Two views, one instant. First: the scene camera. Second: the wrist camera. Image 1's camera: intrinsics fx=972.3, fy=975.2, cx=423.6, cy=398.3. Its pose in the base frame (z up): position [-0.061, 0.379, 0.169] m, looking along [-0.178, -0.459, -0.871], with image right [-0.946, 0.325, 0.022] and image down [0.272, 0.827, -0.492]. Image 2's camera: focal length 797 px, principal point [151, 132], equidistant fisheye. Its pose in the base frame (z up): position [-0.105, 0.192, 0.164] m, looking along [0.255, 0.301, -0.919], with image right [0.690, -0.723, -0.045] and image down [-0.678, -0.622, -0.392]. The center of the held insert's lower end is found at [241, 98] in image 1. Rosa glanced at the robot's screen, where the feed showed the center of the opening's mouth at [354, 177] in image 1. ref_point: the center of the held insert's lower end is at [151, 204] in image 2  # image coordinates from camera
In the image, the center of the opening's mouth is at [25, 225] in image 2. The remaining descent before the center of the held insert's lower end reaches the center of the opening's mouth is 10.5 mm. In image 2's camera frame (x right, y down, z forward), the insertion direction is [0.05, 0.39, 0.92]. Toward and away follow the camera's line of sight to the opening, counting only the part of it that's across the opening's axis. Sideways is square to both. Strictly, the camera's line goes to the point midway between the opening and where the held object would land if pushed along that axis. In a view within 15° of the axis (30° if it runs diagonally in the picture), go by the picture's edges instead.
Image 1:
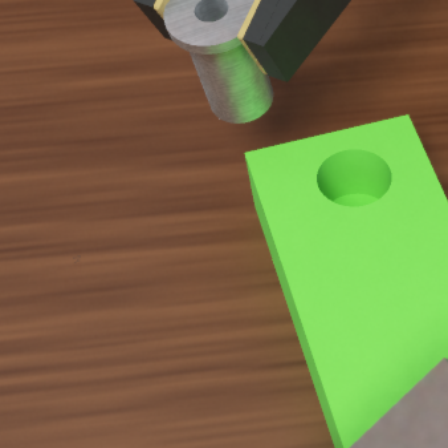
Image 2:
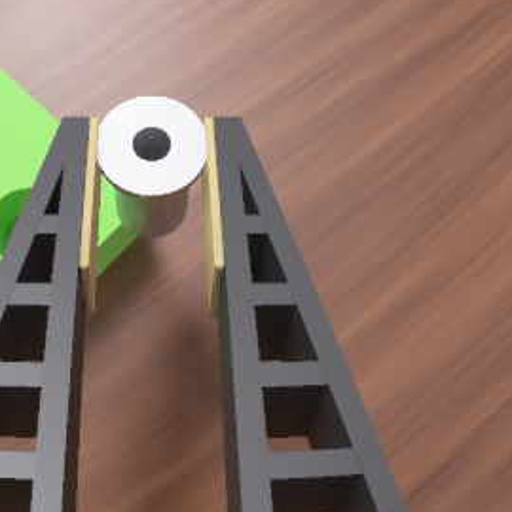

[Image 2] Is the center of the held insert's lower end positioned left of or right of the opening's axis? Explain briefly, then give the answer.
Tip at [151, 204], opening at [25, 225]
Gap along the axis ≈ 10.5 mm
Pushed straight in, it lands at [154, 221]
Its miss has a component of 120.2 px right
Scale that way ≈ 5.16 px/mm
Offset = 120.2 / 5.16 = 23.3 mm
Final answer: Right
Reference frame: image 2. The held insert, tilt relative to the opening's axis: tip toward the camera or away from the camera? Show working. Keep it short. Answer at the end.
Tip at [151, 204]
20 mm back along its center line: [151, 152]
If it were straight, that would be at [145, 165]
The difference has a component of 10.3 px away from the camera
At about 5.96 px/mm, that's 10.3 / 5.96 = 1.7 mm
Its tail end leans asin(1.7 / 20) = 5° that way, so its tip points toward the camera
Final answer: Toward
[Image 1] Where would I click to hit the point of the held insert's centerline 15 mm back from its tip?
[222, 41]
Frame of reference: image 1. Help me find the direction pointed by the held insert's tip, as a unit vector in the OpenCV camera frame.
[0.07, 0.42, 0.91]
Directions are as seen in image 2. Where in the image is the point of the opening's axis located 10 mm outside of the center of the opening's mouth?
[15, 209]
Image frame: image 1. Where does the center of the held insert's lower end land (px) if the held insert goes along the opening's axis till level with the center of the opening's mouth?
[248, 135]
